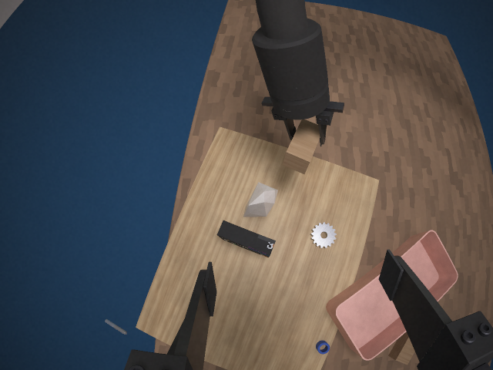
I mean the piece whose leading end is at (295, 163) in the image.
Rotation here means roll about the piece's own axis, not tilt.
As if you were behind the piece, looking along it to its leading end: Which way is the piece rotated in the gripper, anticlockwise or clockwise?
anticlockwise
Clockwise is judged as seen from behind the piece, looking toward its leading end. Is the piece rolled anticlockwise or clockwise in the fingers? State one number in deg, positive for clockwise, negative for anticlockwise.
-19.7
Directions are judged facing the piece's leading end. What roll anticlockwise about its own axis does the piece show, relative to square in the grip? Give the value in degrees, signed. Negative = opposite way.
-19.7
